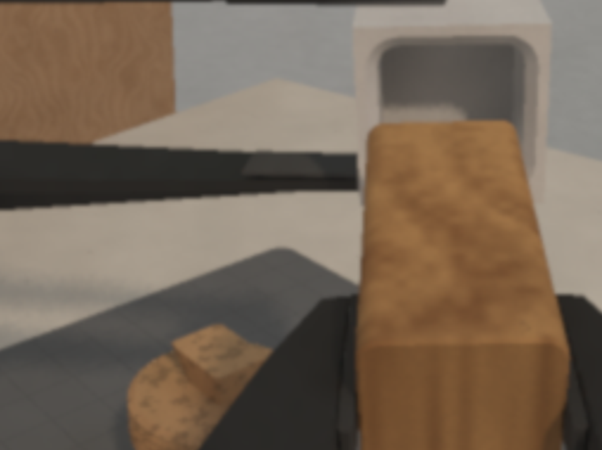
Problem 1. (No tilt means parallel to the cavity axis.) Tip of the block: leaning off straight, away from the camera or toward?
Toward
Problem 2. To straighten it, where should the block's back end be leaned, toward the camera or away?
It should be leaned toward the camera.
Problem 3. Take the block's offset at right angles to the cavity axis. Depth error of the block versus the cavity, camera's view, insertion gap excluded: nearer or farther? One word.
farther
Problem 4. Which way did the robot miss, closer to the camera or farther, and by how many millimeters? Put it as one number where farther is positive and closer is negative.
+5.4 mm
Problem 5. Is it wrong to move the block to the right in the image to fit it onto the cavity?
No
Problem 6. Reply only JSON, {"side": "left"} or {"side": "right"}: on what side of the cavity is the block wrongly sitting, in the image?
{"side": "left"}
